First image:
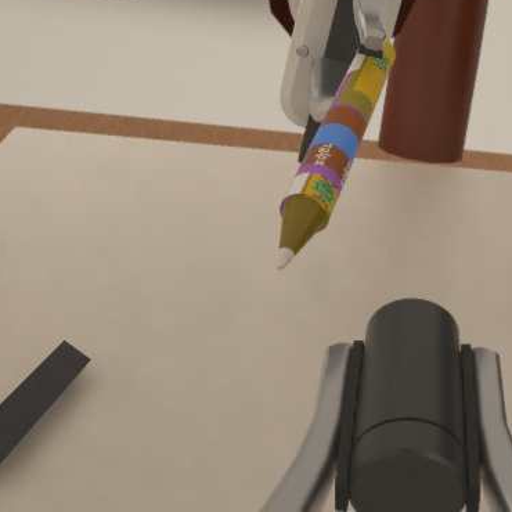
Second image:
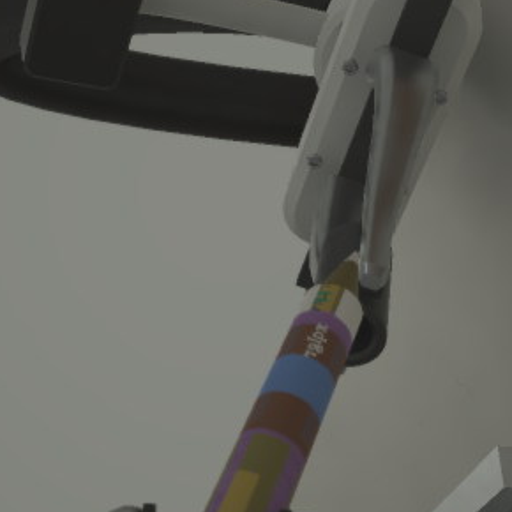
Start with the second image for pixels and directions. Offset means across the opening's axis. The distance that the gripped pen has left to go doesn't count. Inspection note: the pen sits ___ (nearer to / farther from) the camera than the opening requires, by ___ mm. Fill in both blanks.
Nearer to, 27.3 mm
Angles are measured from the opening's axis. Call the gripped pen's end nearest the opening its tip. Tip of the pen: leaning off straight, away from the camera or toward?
Toward
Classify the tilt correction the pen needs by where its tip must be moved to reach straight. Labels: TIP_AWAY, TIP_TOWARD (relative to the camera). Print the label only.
TIP_AWAY
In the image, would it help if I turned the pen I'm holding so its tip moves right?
No
